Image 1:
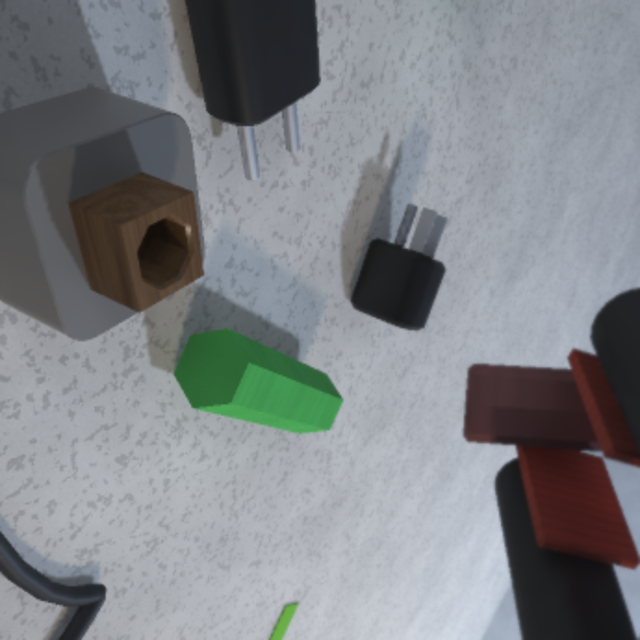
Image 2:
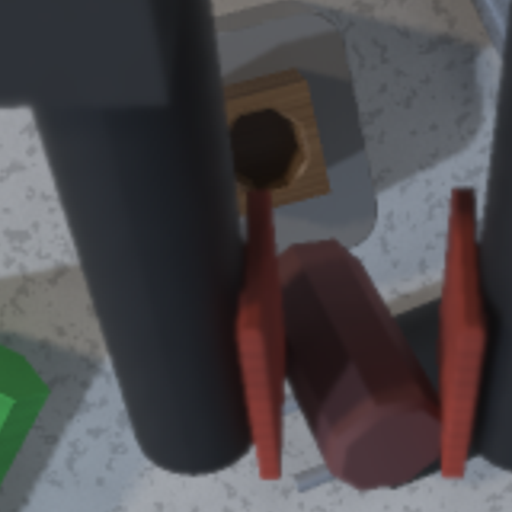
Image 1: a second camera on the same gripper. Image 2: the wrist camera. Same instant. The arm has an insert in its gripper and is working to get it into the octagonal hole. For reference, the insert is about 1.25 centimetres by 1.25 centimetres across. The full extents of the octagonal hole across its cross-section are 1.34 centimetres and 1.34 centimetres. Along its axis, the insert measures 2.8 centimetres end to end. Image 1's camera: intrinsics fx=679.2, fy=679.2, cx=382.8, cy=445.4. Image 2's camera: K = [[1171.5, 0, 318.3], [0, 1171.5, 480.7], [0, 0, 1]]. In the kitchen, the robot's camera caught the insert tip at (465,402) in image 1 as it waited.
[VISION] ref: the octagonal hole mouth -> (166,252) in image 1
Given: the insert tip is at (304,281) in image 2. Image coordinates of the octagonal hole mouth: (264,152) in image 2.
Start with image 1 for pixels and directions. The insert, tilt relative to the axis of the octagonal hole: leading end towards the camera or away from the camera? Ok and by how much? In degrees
Towards, 14°
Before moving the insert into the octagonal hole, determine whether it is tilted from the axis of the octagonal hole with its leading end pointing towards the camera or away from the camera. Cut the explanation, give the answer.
Towards
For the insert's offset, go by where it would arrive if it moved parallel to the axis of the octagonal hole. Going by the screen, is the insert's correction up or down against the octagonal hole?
The correction is up on the screen.
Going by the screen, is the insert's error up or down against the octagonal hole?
The error is down on the screen.
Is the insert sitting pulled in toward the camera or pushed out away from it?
Pushed out away from the camera, 1 mm.
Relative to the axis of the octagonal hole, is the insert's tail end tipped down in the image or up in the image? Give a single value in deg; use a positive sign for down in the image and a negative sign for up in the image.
-20
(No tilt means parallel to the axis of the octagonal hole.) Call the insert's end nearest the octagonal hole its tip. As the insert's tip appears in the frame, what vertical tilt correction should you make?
Tip tilted up
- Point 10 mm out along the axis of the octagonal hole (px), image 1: (203,268)
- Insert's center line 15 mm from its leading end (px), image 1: (554,408)
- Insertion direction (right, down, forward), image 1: [-0.85, -0.41, 0.33]
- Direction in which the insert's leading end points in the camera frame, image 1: [-0.99, -0.07, 0.13]
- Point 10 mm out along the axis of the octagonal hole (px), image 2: (272,166)
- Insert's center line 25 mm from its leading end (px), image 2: (384,433)
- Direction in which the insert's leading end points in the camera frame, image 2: [-0.33, -0.73, 0.60]
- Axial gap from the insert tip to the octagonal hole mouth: 70 mm
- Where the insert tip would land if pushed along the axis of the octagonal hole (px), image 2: (243,151)
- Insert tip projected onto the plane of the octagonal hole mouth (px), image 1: (165,269)
